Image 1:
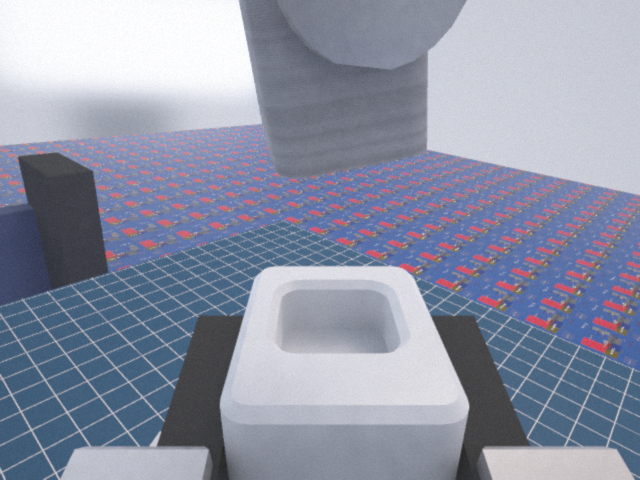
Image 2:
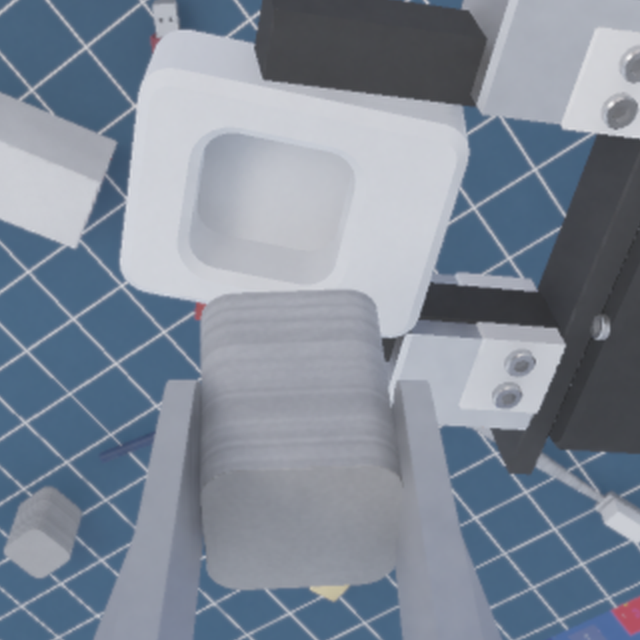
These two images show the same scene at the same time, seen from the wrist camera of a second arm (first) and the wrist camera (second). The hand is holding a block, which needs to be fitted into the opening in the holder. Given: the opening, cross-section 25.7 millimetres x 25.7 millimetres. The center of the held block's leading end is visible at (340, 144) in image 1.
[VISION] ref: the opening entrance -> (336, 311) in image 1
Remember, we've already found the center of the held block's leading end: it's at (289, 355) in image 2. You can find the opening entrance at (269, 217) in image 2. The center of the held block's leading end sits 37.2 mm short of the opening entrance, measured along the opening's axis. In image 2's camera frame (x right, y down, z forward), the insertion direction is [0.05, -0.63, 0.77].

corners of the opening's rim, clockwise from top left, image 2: (204, 131), (362, 163), (329, 295), (183, 267)

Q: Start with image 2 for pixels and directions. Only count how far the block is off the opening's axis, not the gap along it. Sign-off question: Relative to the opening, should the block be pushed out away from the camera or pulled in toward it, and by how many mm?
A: In toward the camera, 0.7 mm

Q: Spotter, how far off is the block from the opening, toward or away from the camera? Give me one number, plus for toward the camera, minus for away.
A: -0.7 mm
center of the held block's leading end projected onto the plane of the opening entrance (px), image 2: (302, 225)
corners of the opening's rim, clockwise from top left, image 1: (282, 283), (385, 283), (406, 347), (272, 347)
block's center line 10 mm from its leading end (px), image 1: (333, 83)
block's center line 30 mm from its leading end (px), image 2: (301, 523)

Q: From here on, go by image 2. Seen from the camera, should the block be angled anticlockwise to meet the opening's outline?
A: No

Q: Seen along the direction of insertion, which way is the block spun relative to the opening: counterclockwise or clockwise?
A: It's spun counterclockwise.
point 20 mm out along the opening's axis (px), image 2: (260, 281)

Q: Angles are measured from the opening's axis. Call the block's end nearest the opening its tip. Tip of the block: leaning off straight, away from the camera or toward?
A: Toward

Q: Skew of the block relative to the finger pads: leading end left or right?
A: left

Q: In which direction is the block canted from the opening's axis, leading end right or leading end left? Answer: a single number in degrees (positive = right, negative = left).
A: -7
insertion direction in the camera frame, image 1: [0.00, 0.92, 0.40]

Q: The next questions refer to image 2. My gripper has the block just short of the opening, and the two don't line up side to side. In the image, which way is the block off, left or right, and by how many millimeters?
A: Right, 5.6 mm
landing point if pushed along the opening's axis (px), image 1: (336, 326)
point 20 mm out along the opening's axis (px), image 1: (338, 226)

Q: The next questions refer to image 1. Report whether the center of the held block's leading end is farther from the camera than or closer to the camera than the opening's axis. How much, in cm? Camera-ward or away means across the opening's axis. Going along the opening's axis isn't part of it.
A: closer, 0.56 cm
